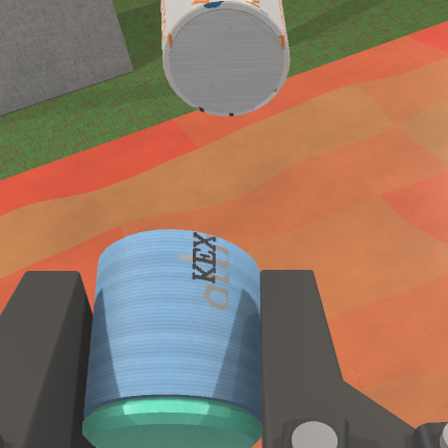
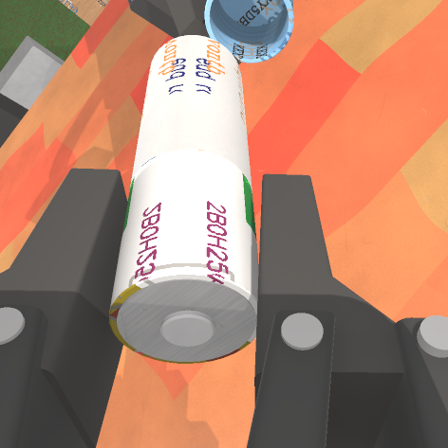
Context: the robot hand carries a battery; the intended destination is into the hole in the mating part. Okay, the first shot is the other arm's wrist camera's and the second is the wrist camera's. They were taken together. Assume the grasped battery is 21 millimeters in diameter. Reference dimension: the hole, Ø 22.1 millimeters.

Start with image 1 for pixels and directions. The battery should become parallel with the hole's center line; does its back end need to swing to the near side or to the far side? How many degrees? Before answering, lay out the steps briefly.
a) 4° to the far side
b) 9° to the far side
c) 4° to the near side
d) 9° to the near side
Tip at (227,66)
10 mm back along its center line: (223,25)
If it were straight, that would be at (227,22)
The difference has a component of 3.7 px to the far side
At about 5.35 px/mm, that's 3.7 / 5.35 = 0.7 mm
Its back end leans asin(0.7 / 10) = 4° that way, so its tip points to the near side
Final answer: c
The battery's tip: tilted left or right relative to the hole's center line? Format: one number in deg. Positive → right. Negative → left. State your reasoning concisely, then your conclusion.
Tip at (227,66)
10 mm back along its center line: (223,25)
If it were straight, that would be at (227,22)
The difference has a component of 3.9 px left
At about 5.87 px/mm, that's 3.9 / 5.87 = 0.7 mm
Its back end leans asin(0.7 / 10) = 4° that way, so its tip points right
Final answer: 4
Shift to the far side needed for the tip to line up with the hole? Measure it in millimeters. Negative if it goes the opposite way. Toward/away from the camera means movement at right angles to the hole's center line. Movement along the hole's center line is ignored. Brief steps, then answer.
Image 1: tip at (227,66), hole at (181,273)
Image 2: tip at (196,79), hole at (249,21)
Let g be the gap along the axis, d the offset away from image 1's camera, and s the offset to the right in image 1
s ≈ 6.6 mm
In image 1 it looks 34.3 mm out along the axis: 0.87 g - 0.49 d + 0.02 s = 34.3
In image 2 it looks -10.8 mm across the axis (right is positive): 0.85 d - 0.53 s = -10.8
Solving: g = 34.4 mm, d = -8.6 mm
Final answer: 8.6
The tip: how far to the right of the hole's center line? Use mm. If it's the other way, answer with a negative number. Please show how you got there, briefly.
Tip at (227,66), hole at (181,273)
Gap along the axis ≈ 34.5 mm
Pushed straight in, it lands at (225,246)
Its miss has a component of 44.0 px right
Scale that way ≈ 6.68 px/mm
Offset = 44.0 / 6.68 = 6.6 mm
Final answer: 6.6
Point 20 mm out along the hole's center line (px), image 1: (185,169)
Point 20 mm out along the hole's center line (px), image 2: (245,53)
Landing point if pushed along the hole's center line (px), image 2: (210,18)
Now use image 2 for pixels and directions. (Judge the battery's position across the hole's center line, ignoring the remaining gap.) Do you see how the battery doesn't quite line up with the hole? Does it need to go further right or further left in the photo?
It needs to go further right.
